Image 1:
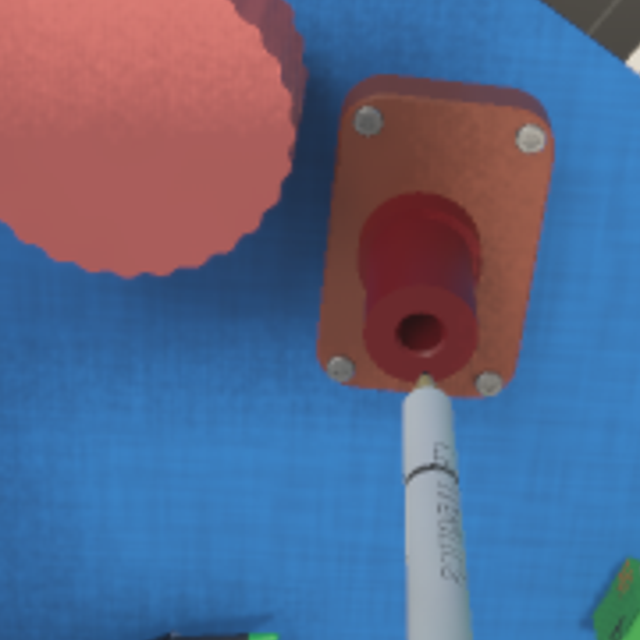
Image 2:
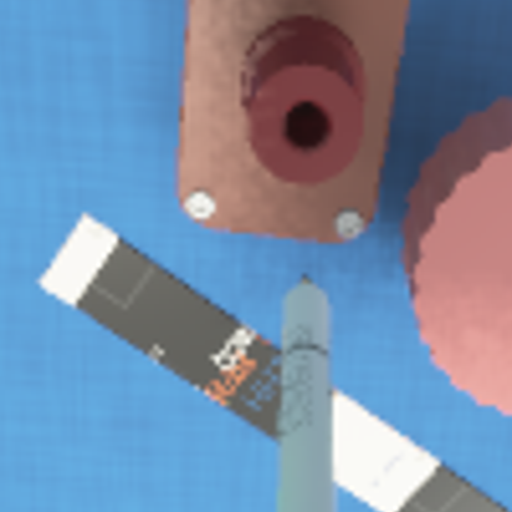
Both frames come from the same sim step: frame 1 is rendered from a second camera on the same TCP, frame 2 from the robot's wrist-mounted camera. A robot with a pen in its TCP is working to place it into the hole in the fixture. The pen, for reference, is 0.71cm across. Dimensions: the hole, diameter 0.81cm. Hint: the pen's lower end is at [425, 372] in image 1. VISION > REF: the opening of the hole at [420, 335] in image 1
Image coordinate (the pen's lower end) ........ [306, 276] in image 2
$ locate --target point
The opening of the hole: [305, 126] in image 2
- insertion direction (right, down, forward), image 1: [0.00, -0.44, 0.90]
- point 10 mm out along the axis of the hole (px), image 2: [306, 141]
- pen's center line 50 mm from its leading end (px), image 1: [437, 580]
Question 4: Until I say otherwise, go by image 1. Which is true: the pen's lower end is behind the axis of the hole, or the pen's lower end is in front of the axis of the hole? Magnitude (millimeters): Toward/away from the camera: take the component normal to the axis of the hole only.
in front, 15 mm
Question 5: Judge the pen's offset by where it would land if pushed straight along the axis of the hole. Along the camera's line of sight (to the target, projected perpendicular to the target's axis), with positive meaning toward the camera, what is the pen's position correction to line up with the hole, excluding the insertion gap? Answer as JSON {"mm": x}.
{"mm": -15}
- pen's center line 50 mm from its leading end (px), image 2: [306, 434]
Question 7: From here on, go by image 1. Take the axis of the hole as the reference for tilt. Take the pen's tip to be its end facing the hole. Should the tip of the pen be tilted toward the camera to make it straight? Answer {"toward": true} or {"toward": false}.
{"toward": true}
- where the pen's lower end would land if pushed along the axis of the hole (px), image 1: [423, 262]
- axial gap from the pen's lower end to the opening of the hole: 35 mm
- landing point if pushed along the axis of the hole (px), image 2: [303, 210]
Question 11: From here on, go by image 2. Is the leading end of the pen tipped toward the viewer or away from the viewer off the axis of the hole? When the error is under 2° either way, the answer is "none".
toward
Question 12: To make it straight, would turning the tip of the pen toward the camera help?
No
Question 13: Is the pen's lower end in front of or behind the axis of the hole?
behind
